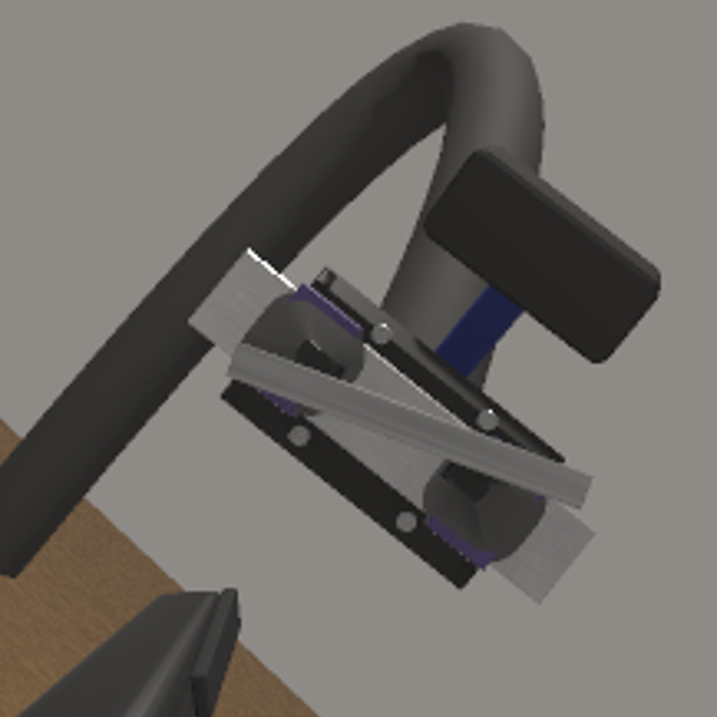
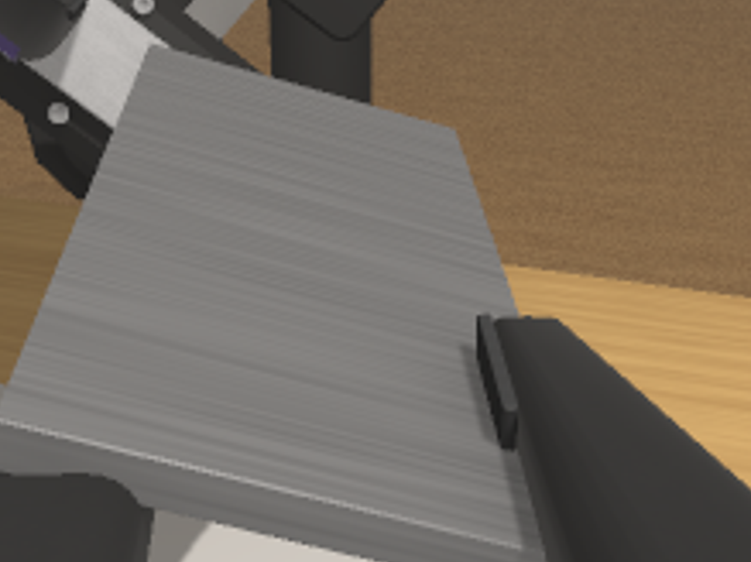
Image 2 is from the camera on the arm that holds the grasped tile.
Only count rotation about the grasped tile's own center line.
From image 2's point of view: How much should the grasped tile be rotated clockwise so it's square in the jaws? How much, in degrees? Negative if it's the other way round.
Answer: -18

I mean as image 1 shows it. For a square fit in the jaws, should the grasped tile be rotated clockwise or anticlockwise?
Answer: Clockwise

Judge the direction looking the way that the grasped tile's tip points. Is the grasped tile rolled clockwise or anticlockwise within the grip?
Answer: Clockwise

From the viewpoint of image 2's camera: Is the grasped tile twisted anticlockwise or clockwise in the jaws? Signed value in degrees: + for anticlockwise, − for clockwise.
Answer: -18

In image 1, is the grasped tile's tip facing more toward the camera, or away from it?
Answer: Toward
